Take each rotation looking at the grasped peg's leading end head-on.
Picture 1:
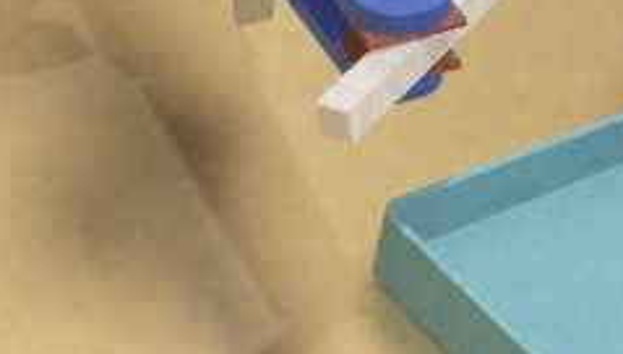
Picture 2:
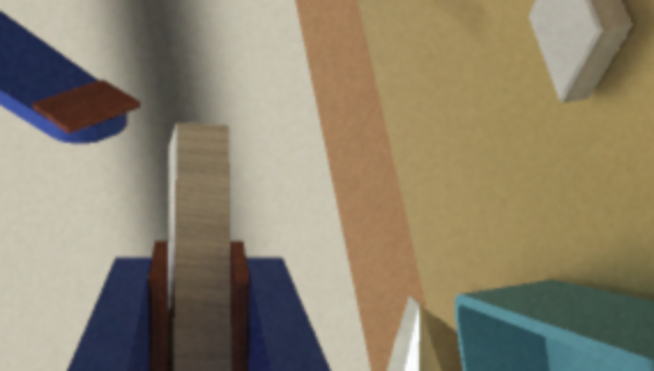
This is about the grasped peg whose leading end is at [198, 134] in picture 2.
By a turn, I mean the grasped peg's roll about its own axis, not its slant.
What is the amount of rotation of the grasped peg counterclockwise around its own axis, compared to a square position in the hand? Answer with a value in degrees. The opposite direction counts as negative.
8
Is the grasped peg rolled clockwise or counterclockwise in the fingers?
counterclockwise
